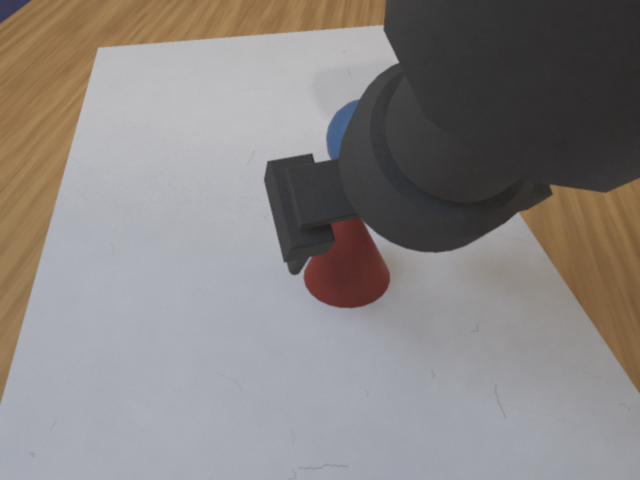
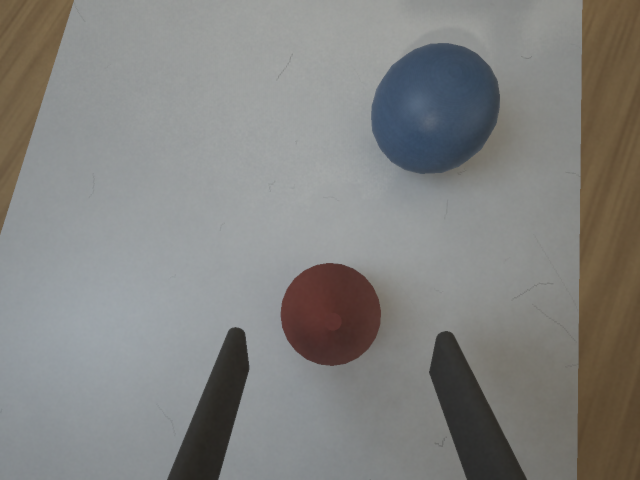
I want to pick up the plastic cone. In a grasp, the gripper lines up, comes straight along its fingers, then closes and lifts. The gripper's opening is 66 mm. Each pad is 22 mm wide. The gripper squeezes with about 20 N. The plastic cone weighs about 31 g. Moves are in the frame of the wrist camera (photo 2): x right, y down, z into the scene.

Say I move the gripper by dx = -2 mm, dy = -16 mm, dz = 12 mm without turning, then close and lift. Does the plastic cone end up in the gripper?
Yes.

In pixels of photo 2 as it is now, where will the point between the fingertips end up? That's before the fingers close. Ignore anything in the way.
(331, 300)
